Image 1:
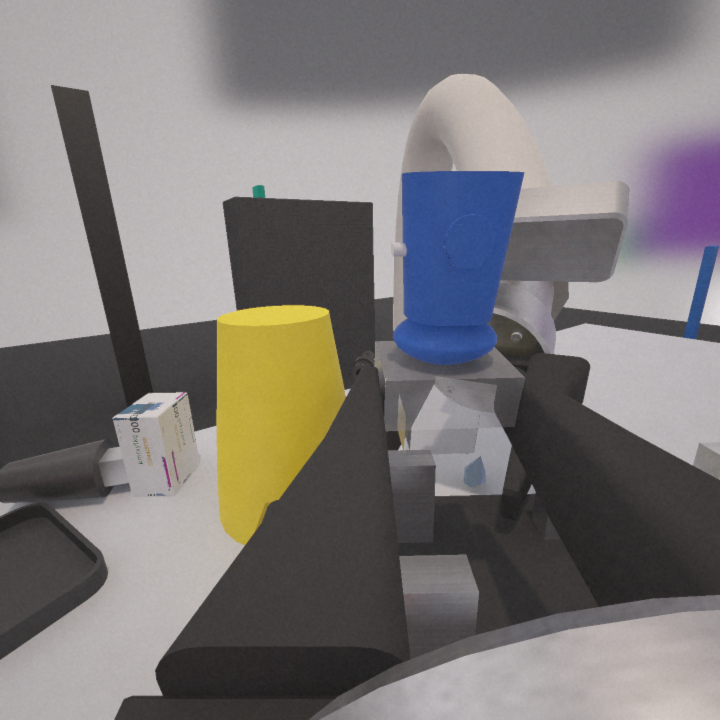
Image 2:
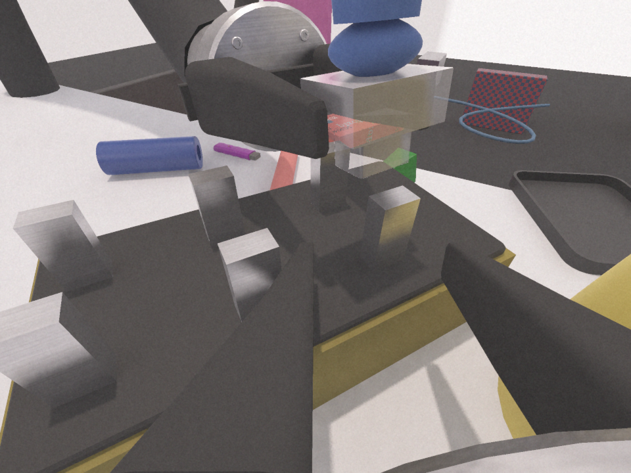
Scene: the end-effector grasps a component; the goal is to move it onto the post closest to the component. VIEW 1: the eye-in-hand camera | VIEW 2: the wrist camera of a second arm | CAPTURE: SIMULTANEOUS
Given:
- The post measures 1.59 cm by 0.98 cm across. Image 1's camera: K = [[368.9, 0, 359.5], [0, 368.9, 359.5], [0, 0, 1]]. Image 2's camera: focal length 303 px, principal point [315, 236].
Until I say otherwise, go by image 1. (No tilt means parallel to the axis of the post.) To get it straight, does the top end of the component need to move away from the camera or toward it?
Away
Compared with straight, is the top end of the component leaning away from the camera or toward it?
Toward
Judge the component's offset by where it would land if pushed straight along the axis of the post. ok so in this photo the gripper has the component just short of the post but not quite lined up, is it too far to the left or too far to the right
too far to the right
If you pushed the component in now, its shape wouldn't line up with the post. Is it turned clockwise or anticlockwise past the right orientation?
It's turned anticlockwise past it.
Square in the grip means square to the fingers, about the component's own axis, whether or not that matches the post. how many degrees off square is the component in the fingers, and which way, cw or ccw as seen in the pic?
3° ccw
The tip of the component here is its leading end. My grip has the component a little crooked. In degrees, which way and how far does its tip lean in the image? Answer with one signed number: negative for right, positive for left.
3°
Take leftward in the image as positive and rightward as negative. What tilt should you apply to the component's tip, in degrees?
-3°
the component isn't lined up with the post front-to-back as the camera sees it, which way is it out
forward, toward the camera
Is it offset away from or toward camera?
Toward
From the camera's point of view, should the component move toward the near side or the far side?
Toward the far side.
